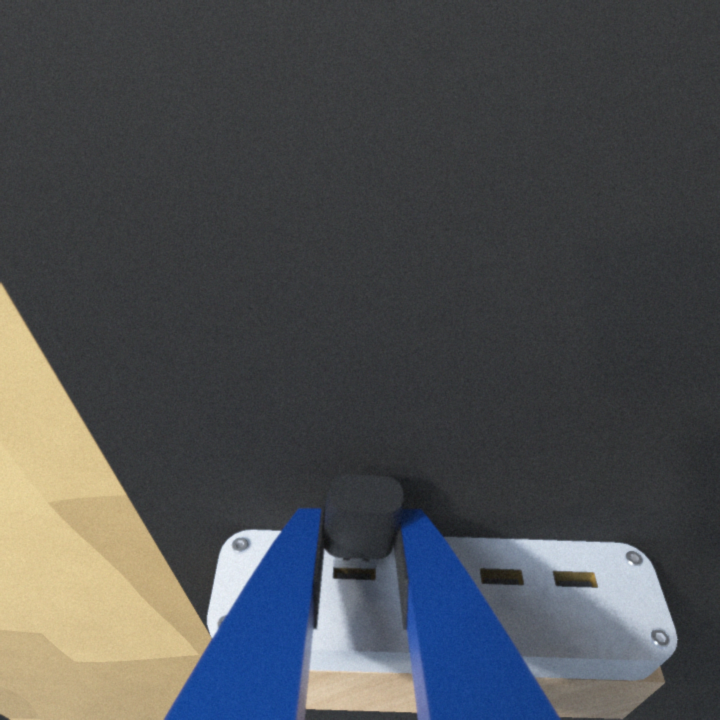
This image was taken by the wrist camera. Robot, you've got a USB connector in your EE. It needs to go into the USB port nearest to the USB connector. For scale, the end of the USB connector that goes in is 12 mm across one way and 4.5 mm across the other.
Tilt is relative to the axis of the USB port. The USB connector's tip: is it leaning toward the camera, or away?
away
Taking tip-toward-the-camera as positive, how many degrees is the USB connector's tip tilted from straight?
-2 degrees
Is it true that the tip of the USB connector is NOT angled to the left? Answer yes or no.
no
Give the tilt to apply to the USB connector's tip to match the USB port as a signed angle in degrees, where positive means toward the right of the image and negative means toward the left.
+3°
